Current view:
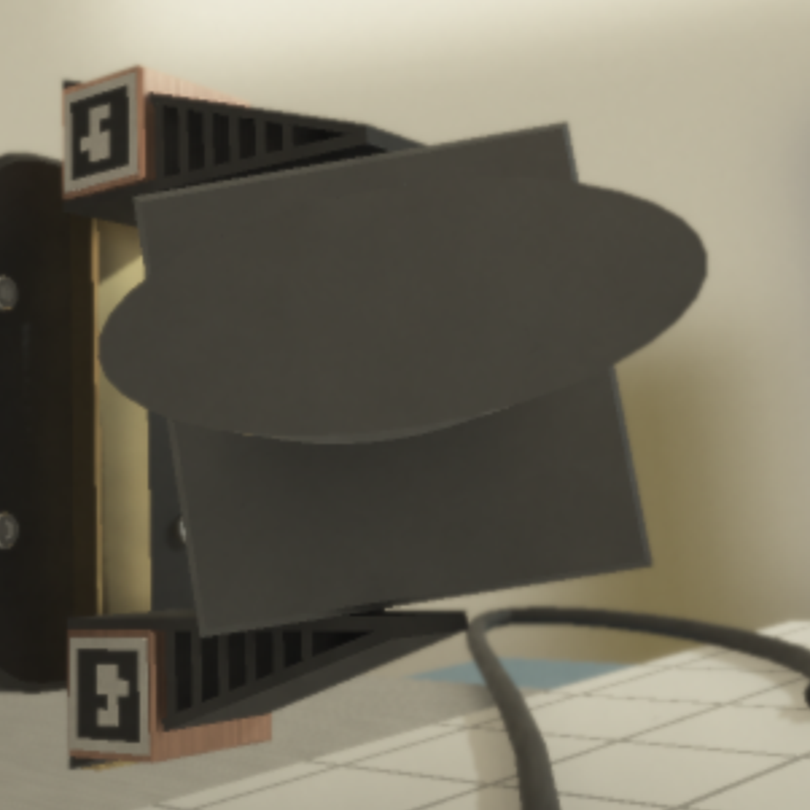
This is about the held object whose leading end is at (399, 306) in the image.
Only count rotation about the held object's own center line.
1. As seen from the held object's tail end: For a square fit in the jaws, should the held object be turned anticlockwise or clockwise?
Anticlockwise

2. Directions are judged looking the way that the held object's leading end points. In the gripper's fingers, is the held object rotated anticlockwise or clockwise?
Clockwise
